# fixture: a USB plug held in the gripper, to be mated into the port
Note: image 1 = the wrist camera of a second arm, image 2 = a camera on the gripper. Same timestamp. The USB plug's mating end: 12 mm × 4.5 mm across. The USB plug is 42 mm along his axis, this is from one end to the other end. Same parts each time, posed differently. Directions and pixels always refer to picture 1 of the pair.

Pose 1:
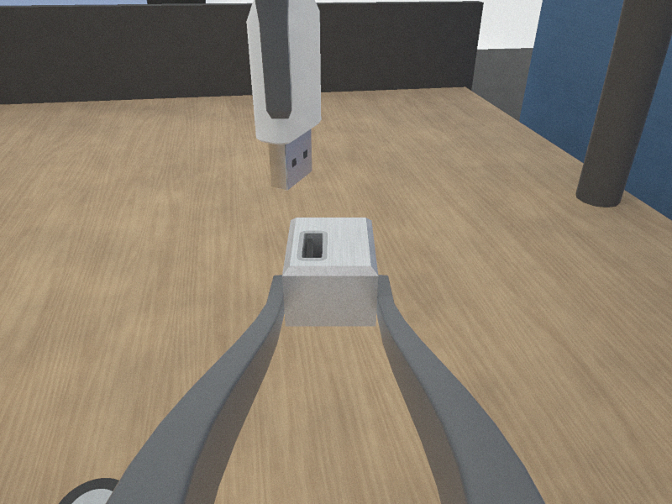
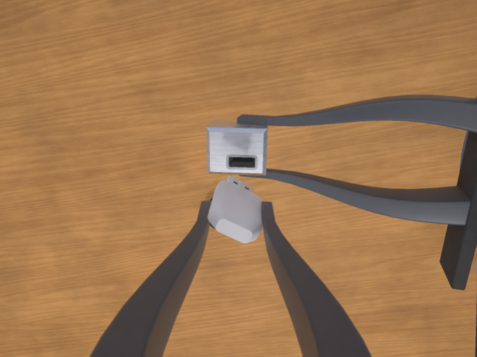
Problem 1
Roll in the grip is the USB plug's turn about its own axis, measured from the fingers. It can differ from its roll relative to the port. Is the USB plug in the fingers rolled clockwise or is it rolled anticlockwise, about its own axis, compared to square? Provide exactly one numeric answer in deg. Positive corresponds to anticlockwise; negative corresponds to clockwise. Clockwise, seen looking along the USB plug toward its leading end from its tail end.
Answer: -26
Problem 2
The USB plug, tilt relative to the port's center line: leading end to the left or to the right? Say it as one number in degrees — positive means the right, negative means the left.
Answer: 0
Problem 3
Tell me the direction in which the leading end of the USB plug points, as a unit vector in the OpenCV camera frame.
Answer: [0.00, 0.84, 0.54]

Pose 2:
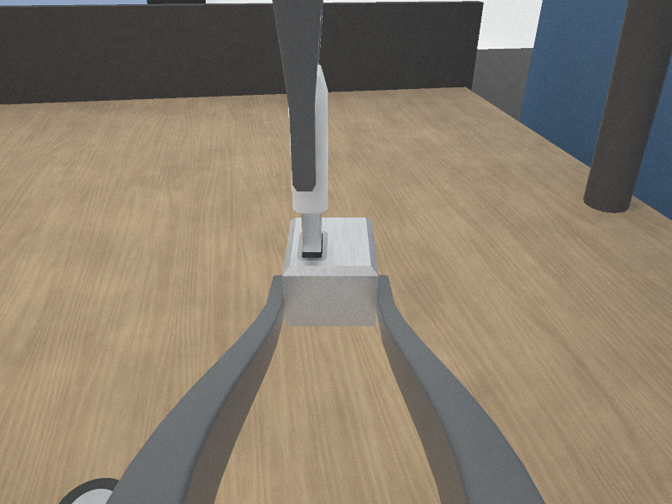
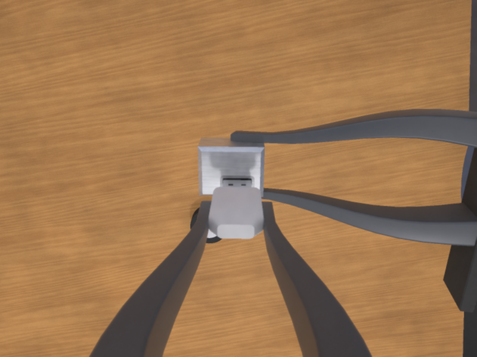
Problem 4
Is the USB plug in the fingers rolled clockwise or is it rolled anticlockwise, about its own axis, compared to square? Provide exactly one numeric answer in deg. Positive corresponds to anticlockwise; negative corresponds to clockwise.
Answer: 0
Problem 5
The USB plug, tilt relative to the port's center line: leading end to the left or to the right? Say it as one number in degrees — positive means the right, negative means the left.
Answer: 0
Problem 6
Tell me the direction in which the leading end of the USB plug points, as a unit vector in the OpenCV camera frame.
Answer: [0.00, 0.85, 0.52]

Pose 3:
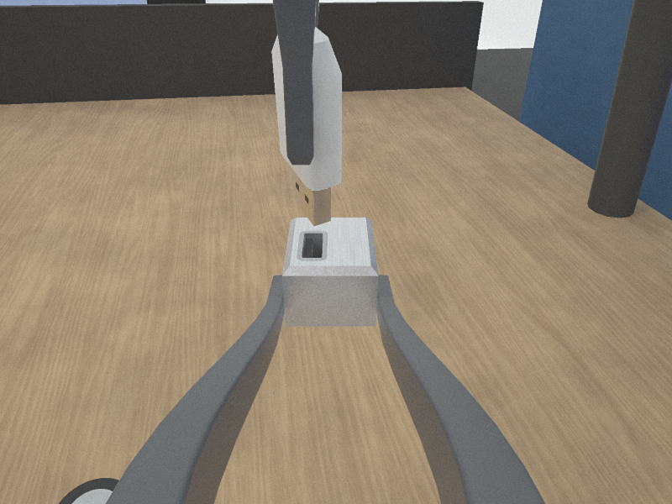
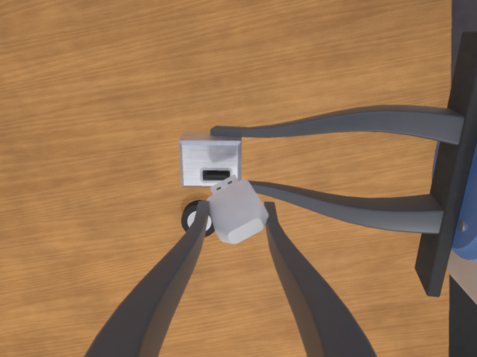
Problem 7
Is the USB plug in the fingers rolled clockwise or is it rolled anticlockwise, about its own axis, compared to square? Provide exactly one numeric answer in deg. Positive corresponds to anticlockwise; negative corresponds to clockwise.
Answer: 26
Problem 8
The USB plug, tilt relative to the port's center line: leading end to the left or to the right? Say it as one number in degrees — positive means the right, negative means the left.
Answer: 1
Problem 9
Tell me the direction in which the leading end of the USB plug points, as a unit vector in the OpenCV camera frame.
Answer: [0.00, 0.73, 0.69]

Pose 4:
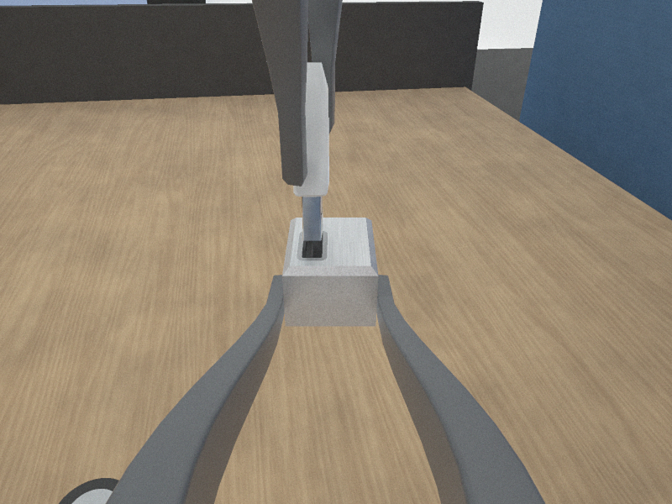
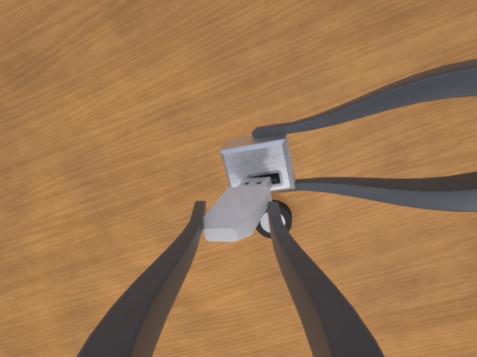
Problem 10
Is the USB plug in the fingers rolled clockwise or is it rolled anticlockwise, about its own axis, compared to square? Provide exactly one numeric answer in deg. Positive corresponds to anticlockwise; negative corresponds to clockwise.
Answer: 13
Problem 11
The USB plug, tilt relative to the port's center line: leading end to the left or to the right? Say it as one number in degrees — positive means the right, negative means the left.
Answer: 0
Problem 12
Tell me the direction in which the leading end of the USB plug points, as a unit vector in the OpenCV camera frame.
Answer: [0.01, 0.94, 0.33]

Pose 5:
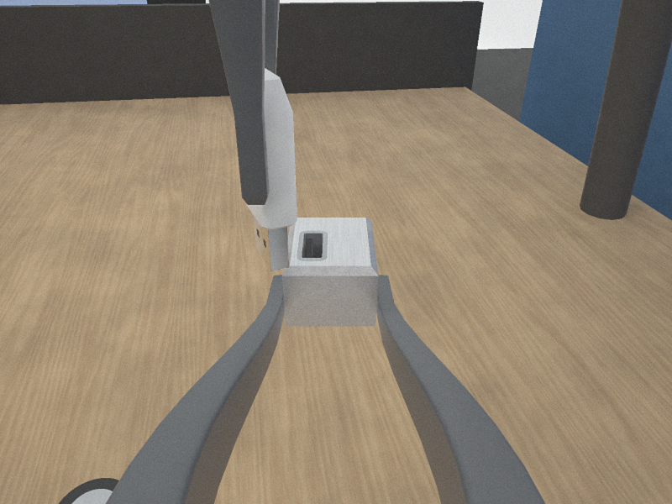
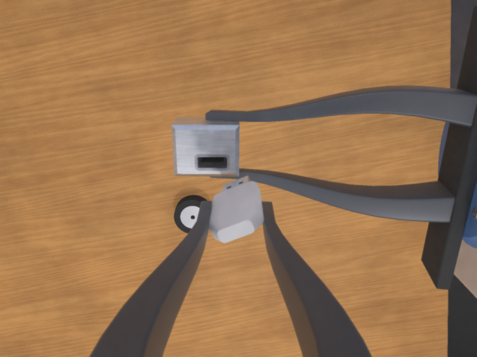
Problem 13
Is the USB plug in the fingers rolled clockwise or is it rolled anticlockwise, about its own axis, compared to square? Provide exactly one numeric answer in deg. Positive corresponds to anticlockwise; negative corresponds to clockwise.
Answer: 23
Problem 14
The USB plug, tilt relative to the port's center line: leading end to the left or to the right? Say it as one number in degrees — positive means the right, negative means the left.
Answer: 0
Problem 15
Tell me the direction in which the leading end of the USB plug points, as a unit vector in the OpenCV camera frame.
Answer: [0.00, 0.87, 0.50]

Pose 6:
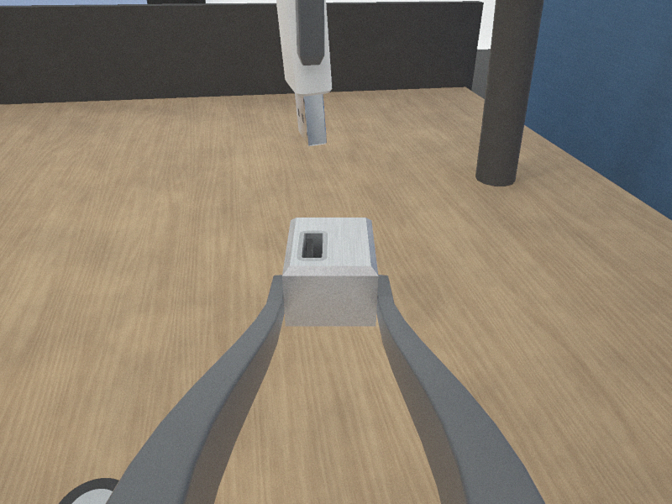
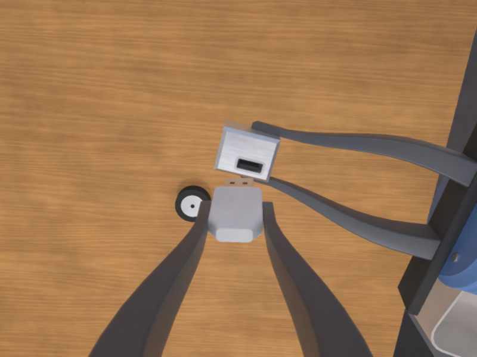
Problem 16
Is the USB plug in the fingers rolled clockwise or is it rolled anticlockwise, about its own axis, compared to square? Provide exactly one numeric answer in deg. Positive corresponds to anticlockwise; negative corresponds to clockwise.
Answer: 0
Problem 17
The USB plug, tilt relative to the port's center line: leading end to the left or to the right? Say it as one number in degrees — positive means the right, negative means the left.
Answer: 4
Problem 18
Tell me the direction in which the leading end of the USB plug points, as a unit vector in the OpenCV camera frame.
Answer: [0.07, 0.86, 0.51]
